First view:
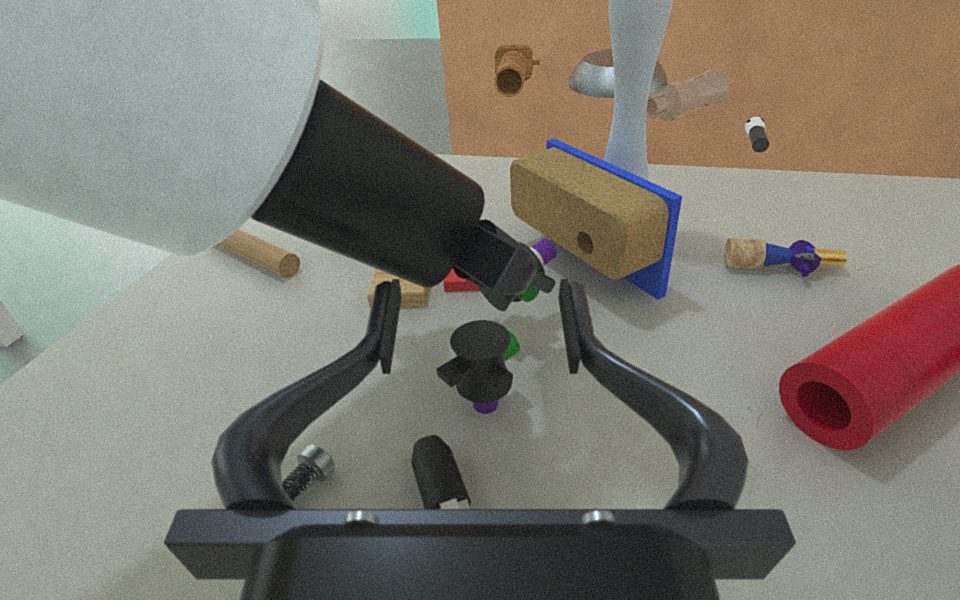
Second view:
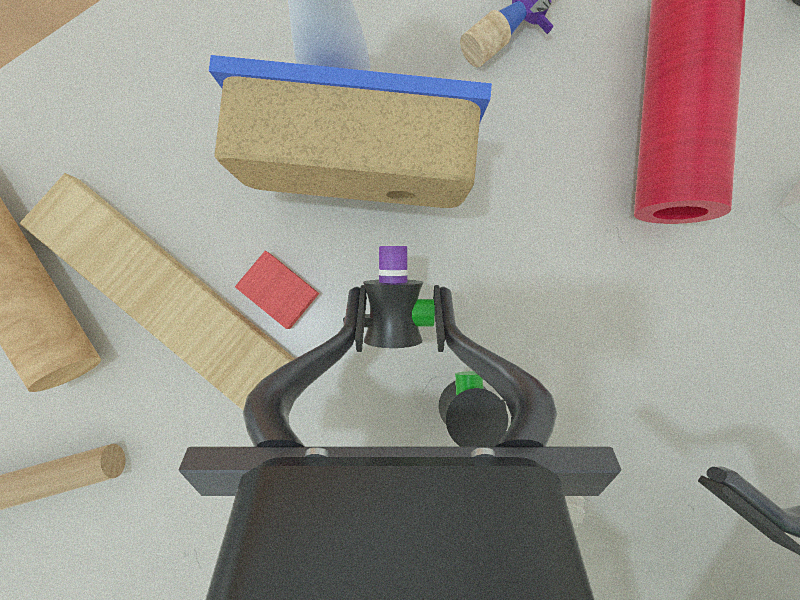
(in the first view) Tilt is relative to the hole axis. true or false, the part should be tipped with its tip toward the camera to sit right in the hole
false
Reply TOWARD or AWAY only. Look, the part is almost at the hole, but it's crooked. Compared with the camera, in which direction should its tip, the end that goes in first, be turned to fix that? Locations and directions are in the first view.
AWAY
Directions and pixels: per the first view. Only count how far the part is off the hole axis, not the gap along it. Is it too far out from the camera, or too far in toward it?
Too far in toward the camera, 1.9 mm.
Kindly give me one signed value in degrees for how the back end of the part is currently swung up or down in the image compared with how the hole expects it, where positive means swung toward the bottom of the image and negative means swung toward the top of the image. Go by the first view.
+12°
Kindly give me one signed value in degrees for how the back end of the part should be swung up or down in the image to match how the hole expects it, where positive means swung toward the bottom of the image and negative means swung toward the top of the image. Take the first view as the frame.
-12°
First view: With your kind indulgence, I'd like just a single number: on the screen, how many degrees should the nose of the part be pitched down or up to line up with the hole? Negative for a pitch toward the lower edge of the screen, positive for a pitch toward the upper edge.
-12°
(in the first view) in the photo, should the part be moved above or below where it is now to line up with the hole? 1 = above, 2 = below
2
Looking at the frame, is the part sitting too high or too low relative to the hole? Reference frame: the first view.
Too high
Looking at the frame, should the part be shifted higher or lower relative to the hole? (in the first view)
Lower
